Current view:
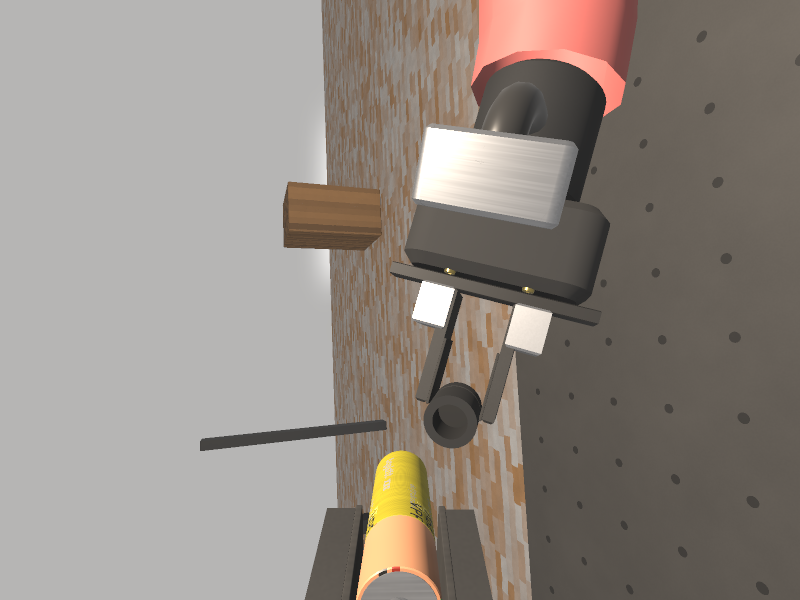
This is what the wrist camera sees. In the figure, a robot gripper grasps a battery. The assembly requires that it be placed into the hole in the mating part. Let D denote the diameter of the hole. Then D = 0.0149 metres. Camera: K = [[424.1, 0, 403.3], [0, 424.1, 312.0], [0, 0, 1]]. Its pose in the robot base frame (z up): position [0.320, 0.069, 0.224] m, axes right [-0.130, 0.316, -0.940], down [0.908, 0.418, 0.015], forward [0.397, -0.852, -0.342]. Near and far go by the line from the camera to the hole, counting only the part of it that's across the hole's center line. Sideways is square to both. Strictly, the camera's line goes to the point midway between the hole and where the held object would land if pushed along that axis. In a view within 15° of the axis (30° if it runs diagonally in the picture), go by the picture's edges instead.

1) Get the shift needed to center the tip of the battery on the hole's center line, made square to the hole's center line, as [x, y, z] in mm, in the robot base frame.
[4.5, 4.0, -3.2]
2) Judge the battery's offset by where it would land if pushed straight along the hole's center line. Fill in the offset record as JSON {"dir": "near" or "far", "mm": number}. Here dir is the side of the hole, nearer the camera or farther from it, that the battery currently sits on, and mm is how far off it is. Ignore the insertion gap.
{"dir": "near", "mm": 3.4}
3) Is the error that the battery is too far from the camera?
No
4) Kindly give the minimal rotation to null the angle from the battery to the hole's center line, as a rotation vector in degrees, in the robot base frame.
[14, 6, -2]
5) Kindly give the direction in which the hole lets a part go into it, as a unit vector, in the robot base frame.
[0.27, -0.77, -0.58]
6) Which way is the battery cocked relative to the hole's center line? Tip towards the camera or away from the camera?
away
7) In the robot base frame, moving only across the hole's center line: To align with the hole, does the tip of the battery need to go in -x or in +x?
+x
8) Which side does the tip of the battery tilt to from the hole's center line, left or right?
left
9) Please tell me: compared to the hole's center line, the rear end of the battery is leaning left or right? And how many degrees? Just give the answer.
13 degrees right
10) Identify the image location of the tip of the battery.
(401, 475)
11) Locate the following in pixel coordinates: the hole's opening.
(449, 422)
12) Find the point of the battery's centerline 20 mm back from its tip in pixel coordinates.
(400, 512)
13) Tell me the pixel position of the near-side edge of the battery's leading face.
(412, 452)
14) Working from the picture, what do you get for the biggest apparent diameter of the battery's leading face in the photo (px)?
51
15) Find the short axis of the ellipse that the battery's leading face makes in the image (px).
50
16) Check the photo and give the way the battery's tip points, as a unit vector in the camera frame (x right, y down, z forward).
[0.00, -0.05, 1.00]
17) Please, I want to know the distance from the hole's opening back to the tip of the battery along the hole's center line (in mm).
61.5
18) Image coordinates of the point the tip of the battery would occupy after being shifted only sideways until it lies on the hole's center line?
(414, 496)
